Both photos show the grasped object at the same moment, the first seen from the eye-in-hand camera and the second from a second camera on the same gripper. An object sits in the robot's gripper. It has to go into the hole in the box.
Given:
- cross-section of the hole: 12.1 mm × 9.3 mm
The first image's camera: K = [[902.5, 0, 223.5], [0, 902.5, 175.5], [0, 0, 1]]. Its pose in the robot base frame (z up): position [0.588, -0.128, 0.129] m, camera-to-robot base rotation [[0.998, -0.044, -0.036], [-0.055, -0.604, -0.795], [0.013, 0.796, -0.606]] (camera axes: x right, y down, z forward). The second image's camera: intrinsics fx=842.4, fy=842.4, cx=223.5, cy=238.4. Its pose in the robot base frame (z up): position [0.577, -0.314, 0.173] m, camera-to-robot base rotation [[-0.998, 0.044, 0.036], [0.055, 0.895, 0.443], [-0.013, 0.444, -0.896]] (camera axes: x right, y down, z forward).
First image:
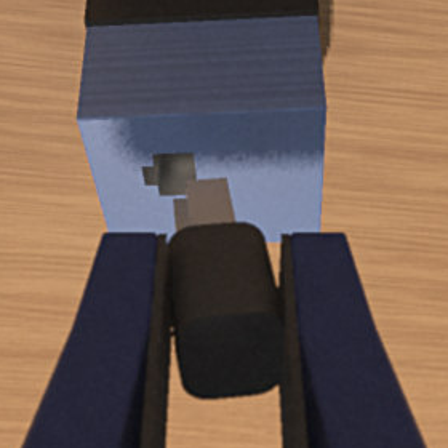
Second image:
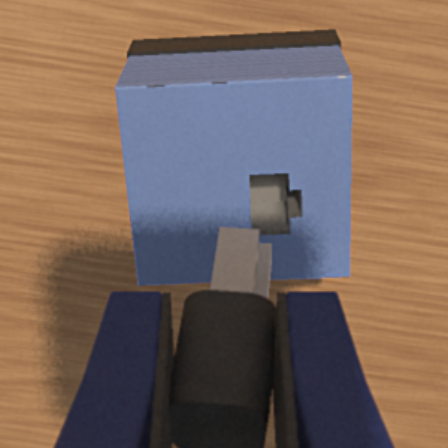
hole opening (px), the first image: [176, 175]
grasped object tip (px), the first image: [207, 208]
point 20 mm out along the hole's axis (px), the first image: [173, 274]
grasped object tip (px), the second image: [239, 250]
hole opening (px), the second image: [270, 205]
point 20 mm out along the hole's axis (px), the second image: [274, 256]
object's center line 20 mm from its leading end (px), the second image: [227, 345]
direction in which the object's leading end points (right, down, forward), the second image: [0.11, -0.73, 0.68]
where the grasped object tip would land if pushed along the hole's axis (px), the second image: [239, 225]
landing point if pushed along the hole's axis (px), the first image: [207, 160]

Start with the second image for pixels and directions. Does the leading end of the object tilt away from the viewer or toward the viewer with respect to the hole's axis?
toward

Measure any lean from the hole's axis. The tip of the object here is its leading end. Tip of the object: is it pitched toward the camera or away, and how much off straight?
Toward, 20°

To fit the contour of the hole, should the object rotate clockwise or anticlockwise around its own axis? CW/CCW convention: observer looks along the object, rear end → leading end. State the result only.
anticlockwise

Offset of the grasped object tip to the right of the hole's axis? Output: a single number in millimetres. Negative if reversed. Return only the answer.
-5.7

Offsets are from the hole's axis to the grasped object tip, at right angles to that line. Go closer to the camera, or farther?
Closer.

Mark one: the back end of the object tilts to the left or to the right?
left

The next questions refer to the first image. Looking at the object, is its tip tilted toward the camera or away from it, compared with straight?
away
